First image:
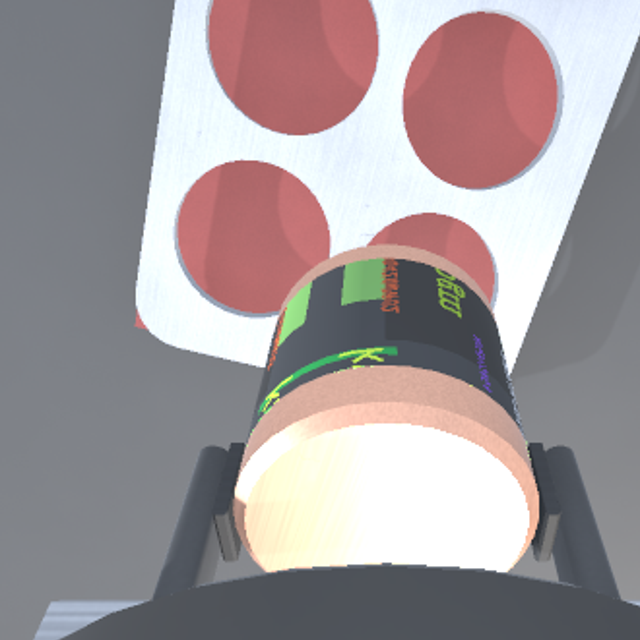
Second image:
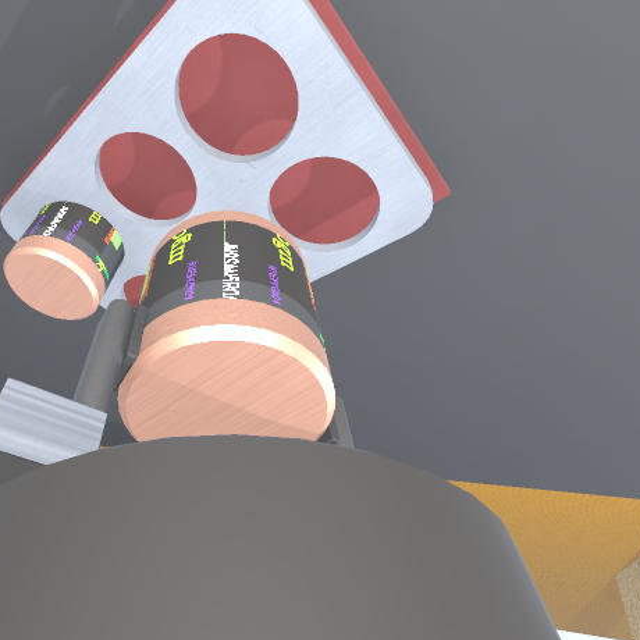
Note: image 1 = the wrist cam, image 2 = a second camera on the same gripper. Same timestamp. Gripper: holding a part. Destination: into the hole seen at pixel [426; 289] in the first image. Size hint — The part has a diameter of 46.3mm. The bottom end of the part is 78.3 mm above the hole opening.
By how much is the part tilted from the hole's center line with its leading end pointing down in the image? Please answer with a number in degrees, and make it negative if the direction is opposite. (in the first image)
-15

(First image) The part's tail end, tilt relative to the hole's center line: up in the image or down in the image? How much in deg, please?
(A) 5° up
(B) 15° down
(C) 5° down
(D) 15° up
B

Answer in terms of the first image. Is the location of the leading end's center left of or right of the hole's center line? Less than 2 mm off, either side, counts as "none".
left

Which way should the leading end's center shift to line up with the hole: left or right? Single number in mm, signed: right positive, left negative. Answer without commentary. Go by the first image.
19

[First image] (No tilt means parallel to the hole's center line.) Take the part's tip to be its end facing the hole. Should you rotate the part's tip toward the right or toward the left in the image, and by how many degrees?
Toward the left, 5°

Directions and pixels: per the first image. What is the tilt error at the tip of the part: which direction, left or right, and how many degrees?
Right, 5°

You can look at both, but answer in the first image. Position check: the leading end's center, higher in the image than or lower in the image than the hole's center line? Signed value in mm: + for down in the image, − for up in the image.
-7

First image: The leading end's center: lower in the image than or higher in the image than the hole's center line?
higher
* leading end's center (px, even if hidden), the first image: (386, 344)
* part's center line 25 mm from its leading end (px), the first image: (386, 418)
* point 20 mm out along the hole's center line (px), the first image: (435, 305)
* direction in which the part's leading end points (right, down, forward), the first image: [0.00, -0.64, 0.77]
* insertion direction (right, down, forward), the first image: [-0.08, -0.42, 0.90]
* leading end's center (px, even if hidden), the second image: (227, 281)
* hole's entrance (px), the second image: (235, 104)
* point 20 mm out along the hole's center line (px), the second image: (224, 129)
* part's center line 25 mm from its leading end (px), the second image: (227, 334)
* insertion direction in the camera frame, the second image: [0.20, -0.75, 0.63]
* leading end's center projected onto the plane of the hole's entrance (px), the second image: (267, 148)
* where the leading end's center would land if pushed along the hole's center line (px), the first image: (365, 267)

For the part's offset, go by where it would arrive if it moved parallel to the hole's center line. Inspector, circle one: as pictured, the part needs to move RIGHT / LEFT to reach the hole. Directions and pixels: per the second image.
Left

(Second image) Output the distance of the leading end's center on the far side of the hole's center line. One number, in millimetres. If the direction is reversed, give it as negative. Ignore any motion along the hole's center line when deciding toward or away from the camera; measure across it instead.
11

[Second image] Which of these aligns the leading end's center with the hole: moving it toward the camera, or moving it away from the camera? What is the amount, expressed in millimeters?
toward, 11 mm
